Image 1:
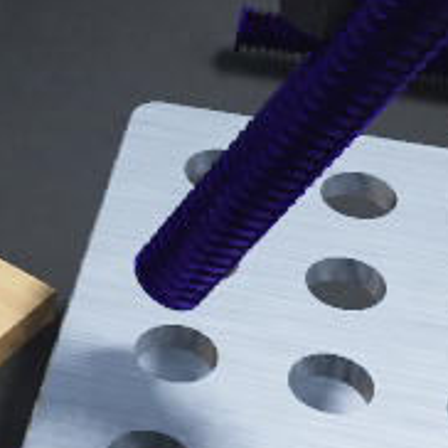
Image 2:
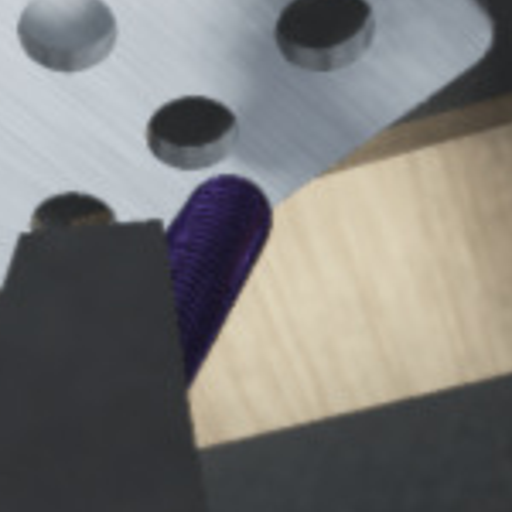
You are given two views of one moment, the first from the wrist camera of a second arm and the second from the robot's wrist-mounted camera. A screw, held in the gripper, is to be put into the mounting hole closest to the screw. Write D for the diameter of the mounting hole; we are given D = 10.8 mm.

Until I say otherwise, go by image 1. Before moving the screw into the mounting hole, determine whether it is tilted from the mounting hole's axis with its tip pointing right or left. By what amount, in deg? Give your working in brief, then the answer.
Tip at (167, 279)
30 mm back along its center line: (312, 117)
If it were straight, that would be at (198, 70)
The difference has a component of 120.5 px right
At about 9.51 px/mm, that's 120.5 / 9.51 = 12.7 mm
Its back end leans asin(12.7 / 30) = 25° that way, so its tip points left
Final answer: 25° left

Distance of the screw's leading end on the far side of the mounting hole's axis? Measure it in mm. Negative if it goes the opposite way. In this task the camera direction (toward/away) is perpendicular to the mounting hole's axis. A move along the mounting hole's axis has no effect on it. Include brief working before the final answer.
Image 1: tip at (167, 279), mounting hole at (176, 353)
Image 2: tip at (230, 215), mounting hole at (192, 133)
Let g be the gap along the axis, d the offset away from image 1's camera, and s the offset to the right in image 1
s ≈ -2.5 mm
In image 1 it looks 8.6 mm out along the axis: 0.72 g + 0.69 d + 0.01 s = 8.6
In image 2 it looks 3.6 mm across the axis (right is positive): -0.72 d - 0.7 s = 3.6
Solving: g = 14.4 mm, d = -2.6 mm
Final answer: -2.6

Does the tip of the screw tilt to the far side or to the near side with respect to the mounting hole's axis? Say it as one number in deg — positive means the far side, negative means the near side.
+4
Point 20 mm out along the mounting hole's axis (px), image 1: (195, 233)
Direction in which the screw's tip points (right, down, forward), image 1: [-0.40, 0.52, 0.75]
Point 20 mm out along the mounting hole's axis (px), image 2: (199, 253)
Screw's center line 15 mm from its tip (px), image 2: (198, 268)
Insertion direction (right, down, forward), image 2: [-0.01, -0.76, 0.65]
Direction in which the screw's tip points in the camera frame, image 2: [0.26, -0.48, 0.84]
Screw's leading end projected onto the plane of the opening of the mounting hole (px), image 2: (224, 131)
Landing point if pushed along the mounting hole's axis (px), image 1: (154, 364)
